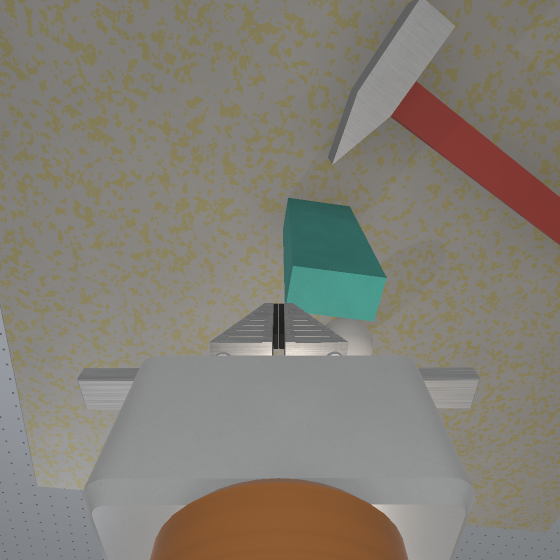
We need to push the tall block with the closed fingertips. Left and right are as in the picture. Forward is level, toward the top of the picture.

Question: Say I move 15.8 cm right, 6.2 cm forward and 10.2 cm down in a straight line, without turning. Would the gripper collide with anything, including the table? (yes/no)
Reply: no
